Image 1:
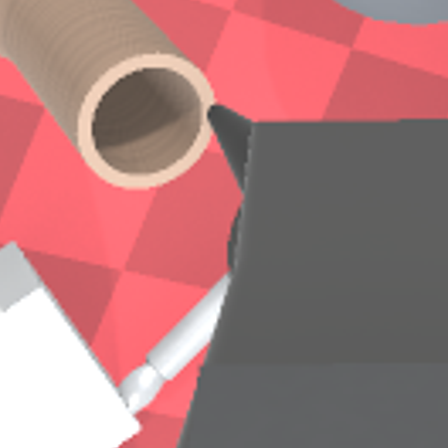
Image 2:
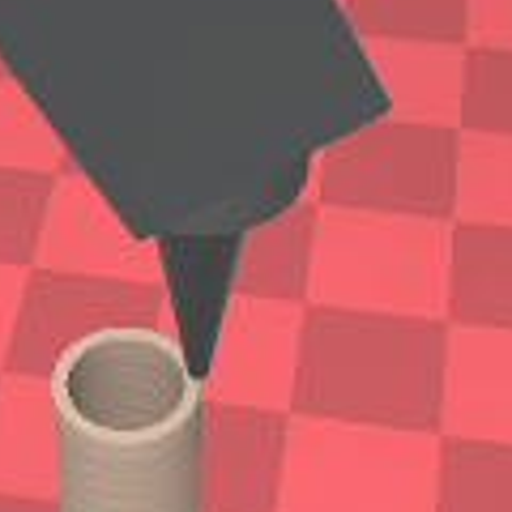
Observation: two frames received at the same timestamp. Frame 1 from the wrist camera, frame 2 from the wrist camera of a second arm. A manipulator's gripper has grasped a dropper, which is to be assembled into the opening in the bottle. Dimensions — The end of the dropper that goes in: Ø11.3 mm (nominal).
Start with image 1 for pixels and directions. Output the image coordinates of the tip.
(216, 113)
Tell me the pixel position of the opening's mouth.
(147, 121)
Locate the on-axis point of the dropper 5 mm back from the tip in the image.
(233, 131)
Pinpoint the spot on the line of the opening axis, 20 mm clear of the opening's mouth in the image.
(215, 201)
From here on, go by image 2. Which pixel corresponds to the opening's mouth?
(125, 383)
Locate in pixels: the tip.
(197, 370)
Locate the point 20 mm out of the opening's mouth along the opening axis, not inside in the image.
(121, 245)
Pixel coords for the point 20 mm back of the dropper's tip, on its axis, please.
(198, 232)
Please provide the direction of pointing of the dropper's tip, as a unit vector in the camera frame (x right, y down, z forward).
[0.07, 0.79, 0.61]
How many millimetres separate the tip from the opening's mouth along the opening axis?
0.2 mm
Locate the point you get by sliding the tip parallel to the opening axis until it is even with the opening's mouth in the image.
(197, 371)
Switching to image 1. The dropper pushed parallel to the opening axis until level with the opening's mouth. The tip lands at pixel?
(216, 112)
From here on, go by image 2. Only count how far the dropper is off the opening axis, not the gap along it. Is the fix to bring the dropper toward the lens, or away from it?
Toward the lens, 1.7 mm.
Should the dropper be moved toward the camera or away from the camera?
toward the camera
